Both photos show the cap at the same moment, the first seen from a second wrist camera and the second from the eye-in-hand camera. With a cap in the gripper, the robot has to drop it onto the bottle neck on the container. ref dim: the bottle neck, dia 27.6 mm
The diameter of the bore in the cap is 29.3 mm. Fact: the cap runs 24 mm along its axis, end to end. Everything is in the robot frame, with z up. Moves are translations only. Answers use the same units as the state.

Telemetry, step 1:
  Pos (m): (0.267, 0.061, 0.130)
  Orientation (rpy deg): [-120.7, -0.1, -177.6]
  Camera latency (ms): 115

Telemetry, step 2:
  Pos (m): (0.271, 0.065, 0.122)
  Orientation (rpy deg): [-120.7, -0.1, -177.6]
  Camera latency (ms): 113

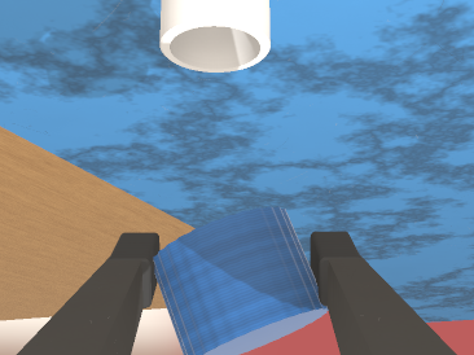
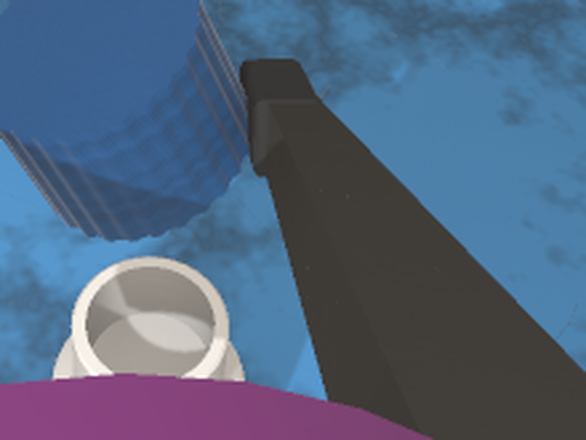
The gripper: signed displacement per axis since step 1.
(0.004, 0.004, -0.008)

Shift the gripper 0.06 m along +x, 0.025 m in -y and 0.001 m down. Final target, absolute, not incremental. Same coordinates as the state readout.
(0.331, 0.040, 0.121)

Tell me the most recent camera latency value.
113 ms
